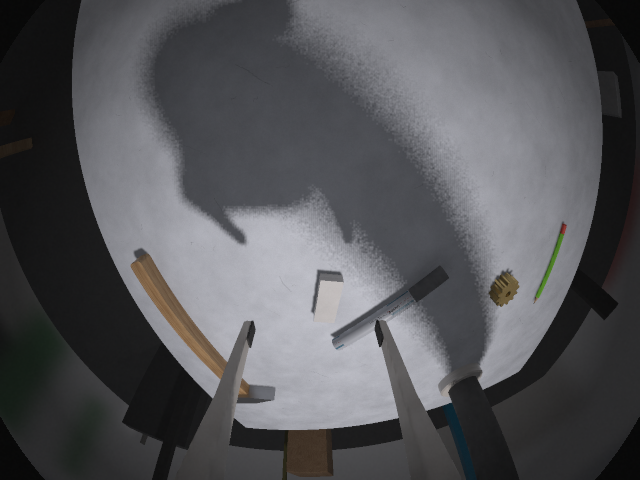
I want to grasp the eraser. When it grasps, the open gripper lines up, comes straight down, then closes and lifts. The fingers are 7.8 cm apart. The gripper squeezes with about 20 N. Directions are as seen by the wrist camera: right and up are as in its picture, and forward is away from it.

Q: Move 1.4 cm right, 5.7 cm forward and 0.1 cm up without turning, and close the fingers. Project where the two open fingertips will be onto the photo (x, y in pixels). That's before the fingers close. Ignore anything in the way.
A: (287, 301) and (375, 300)

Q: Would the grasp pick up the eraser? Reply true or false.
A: false

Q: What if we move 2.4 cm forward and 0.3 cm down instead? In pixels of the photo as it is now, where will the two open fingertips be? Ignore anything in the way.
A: (263, 317) and (367, 316)

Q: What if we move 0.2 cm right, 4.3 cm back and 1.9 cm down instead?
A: (240, 387) and (394, 385)

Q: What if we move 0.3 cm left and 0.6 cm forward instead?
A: (252, 321) and (368, 321)

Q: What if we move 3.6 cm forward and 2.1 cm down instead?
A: (268, 332) and (363, 332)
